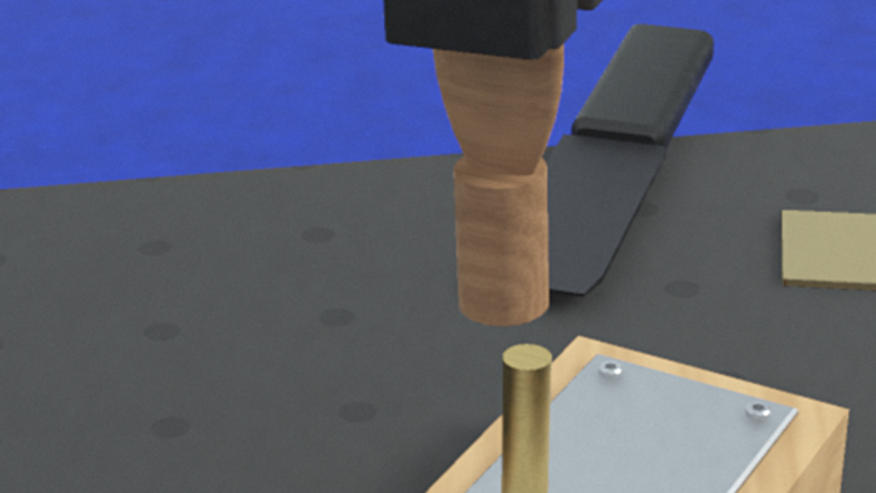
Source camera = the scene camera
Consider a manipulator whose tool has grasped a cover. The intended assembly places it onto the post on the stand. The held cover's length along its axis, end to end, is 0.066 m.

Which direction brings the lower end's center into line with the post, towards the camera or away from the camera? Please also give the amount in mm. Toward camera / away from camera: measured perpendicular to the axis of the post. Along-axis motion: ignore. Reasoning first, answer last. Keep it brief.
Lower end at (503, 304), post at (527, 356)
Gap along the axis ≈ 10.6 mm
Pushed straight on, it lands at (503, 361)
Its miss has a component of 5.1 px towards the camera
Scale that way ≈ 3.27 px/mm
Offset = 5.1 / 3.27 = 1.6 mm
Answer: away, 1.6 mm
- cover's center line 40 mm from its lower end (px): (497, 71)
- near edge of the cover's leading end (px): (503, 327)
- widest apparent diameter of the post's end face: 49 px
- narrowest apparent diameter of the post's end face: 25 px
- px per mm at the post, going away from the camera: 3.3
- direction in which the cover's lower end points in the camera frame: [0.08, 0.86, 0.50]
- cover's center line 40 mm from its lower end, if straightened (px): (506, 73)
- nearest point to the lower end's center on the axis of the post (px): (528, 300)
